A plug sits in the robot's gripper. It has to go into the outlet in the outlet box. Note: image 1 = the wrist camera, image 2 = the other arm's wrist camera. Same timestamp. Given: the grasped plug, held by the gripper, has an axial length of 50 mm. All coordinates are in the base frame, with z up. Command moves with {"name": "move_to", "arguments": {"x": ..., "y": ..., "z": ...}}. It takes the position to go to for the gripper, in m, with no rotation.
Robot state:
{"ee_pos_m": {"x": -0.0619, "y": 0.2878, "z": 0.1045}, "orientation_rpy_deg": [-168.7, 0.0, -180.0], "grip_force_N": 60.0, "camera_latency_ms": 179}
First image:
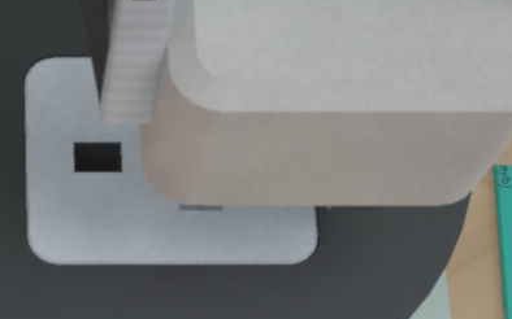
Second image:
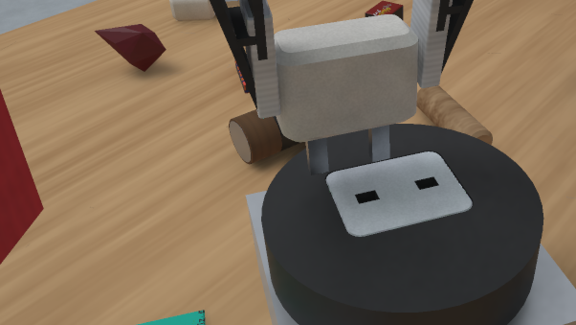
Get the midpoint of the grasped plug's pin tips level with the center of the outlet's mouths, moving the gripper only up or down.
{"name": "move_to", "arguments": {"x": -0.0619, "y": 0.2878, "z": 0.0973}}

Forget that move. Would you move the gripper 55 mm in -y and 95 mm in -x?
{"name": "move_to", "arguments": {"x": -0.1569, "y": 0.2328, "z": 0.1045}}
